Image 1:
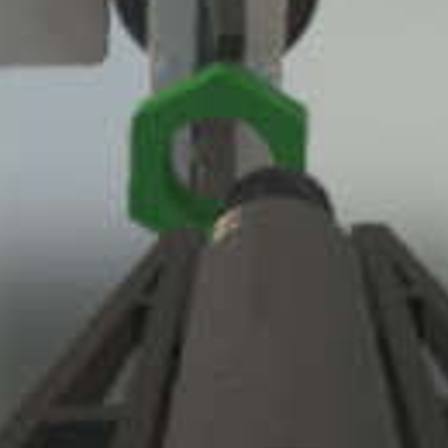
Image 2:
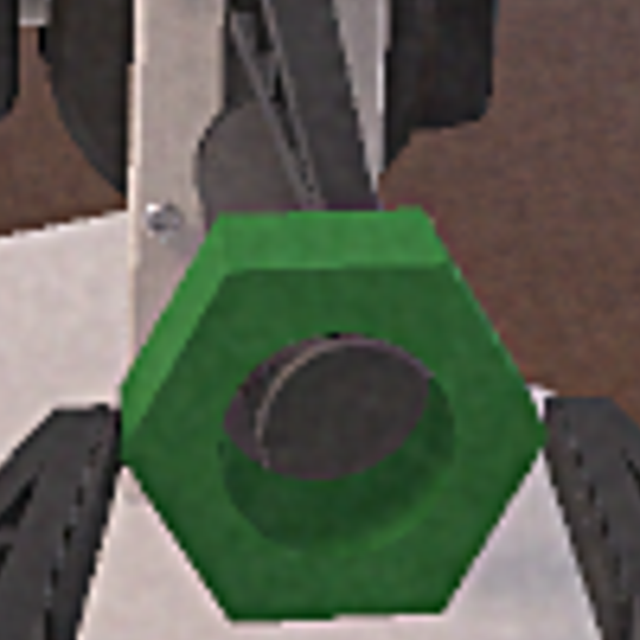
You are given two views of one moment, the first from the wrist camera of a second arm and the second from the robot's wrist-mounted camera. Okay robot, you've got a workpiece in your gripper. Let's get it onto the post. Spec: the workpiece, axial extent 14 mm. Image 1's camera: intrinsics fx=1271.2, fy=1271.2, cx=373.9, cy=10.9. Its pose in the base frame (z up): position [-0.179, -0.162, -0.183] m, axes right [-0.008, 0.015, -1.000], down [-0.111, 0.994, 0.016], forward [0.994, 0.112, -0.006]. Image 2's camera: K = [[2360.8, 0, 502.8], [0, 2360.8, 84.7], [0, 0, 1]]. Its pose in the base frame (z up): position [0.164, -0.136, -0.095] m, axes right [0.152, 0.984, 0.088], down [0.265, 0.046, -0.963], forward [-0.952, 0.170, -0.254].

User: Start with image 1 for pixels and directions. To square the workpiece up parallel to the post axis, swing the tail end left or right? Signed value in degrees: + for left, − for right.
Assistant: 2

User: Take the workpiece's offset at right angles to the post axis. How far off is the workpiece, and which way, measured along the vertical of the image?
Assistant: 4 mm toward the top

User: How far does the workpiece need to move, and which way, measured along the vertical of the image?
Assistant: 4 mm toward the bottom
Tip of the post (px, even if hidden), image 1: (276, 219)
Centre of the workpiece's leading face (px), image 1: (217, 171)
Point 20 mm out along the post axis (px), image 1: (275, 183)
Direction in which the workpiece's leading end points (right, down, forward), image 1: [0.05, 0.11, -0.99]
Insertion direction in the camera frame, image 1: [0.08, 0.11, -0.99]
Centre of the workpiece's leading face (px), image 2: (321, 377)
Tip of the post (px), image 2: (354, 433)
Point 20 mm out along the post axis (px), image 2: (381, 526)
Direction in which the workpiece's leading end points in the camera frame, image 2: [-0.16, -0.23, 0.96]
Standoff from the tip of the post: 12 mm
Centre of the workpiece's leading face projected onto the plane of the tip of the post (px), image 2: (309, 330)
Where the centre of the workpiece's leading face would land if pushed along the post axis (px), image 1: (214, 191)

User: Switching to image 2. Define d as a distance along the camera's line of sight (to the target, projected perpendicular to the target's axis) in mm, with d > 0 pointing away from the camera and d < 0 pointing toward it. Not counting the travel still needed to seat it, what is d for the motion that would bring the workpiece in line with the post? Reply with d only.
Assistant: 9
